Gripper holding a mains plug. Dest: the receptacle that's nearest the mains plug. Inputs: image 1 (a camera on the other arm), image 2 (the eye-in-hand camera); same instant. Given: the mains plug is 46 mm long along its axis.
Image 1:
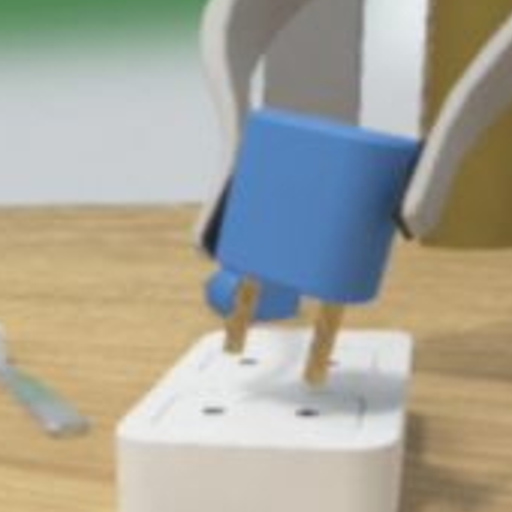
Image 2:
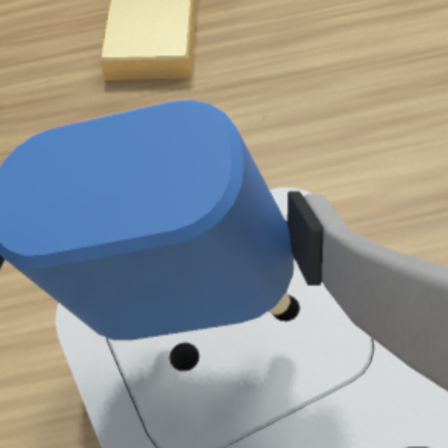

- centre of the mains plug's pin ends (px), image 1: (270, 367)
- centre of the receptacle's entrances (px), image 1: (259, 412)
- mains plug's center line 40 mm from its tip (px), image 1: (324, 161)
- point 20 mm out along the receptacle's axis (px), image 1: (260, 314)
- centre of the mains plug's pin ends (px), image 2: (218, 311)
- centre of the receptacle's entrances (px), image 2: (235, 332)
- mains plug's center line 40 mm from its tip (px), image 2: (126, 201)
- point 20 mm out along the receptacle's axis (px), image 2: (227, 275)
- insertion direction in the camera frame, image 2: [0.12, 0.63, 0.77]
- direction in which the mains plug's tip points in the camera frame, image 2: [0.32, 0.52, 0.79]
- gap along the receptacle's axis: 9.3 mm
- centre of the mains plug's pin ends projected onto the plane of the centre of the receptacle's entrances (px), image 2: (223, 336)
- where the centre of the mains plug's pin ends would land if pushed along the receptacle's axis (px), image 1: (270, 412)
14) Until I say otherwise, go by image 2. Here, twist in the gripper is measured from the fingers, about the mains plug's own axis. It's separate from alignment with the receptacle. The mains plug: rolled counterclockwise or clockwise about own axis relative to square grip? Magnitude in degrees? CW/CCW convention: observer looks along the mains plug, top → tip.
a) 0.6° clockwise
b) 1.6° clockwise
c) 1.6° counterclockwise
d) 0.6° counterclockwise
c
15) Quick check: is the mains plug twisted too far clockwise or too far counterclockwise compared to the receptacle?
clockwise
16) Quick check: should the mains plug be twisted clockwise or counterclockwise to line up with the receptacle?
counterclockwise
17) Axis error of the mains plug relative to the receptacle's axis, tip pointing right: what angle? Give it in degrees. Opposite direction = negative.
12.7
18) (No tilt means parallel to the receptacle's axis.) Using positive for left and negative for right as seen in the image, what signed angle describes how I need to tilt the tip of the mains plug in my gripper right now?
12.7°
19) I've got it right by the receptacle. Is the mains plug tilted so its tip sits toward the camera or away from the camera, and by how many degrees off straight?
Tip away from the camera, 4.1°
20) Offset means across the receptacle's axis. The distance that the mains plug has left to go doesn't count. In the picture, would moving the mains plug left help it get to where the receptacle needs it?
No
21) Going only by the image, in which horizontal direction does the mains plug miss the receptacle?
Leftward
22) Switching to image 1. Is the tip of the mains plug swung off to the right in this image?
No.
